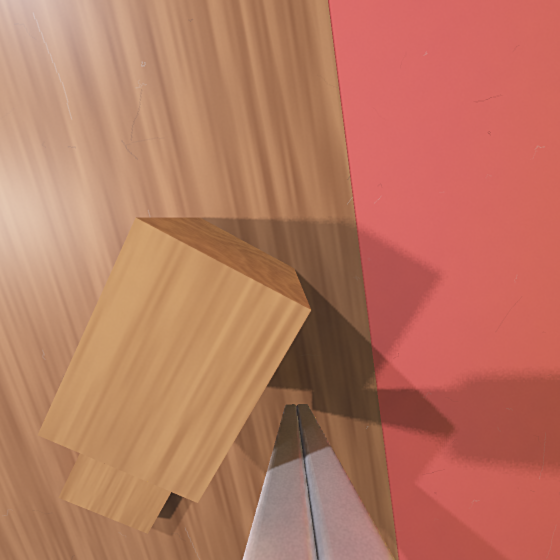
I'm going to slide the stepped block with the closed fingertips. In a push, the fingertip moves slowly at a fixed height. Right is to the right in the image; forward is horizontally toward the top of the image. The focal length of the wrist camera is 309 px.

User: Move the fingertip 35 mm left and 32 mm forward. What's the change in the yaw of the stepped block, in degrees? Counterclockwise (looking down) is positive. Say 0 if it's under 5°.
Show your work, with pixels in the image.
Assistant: The push goes from (296, 413) to (223, 355).
In the image, it goes mostly left.
The center of mass is at (187, 352). Projected to the push's height, it's at (197, 337).
The push's line passes through the center of mass.
Pushing left, through the center of mass, slides it with almost no turn.
Answer: 0
